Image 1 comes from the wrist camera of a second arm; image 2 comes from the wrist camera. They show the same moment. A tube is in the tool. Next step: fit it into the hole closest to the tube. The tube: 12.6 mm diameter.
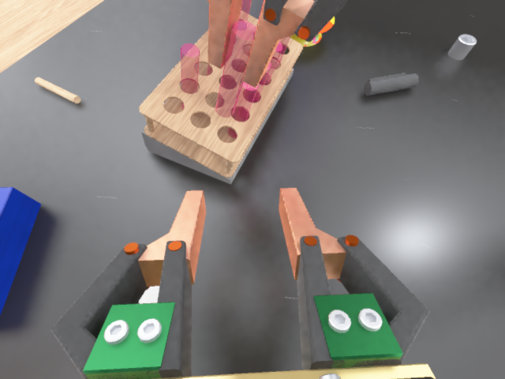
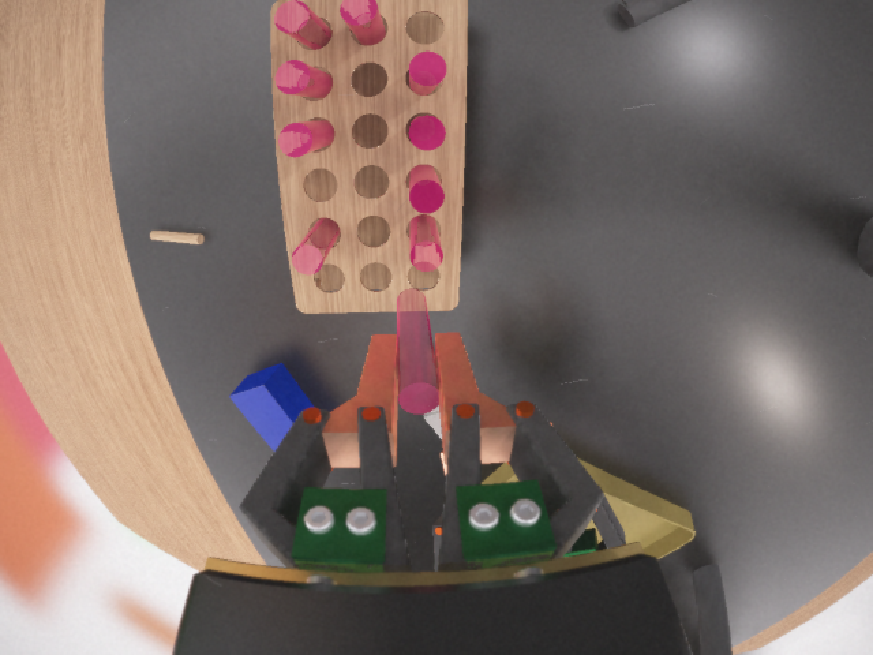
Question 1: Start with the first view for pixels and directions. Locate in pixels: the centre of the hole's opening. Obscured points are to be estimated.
(227, 134)
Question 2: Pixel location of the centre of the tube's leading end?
(224, 110)
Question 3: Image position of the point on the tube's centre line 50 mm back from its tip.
(240, 50)
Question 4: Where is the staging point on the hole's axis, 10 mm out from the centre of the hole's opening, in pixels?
(229, 126)
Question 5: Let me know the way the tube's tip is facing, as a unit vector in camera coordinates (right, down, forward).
[-0.26, 0.33, 0.91]
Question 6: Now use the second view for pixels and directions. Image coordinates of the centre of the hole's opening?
(423, 276)
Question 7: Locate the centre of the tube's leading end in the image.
(411, 301)
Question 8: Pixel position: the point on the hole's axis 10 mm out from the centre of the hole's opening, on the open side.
(424, 285)
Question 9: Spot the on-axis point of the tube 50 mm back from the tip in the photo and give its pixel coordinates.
(417, 374)
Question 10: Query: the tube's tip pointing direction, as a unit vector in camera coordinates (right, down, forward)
[-0.08, -0.54, 0.84]
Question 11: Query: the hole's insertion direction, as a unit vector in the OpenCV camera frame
[-0.05, -0.53, 0.85]
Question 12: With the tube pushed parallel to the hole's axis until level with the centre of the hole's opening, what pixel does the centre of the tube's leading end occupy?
(411, 277)
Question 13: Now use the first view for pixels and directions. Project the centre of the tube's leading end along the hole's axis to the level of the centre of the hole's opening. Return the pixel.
(220, 130)
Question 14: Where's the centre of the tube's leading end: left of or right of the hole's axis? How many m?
left, 0.006 m
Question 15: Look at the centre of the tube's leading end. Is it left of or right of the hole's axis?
left
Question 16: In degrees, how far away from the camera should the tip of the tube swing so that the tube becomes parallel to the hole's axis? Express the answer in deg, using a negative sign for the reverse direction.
-1
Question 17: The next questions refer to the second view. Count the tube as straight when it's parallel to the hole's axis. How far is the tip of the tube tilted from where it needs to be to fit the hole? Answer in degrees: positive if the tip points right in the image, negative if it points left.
-2°
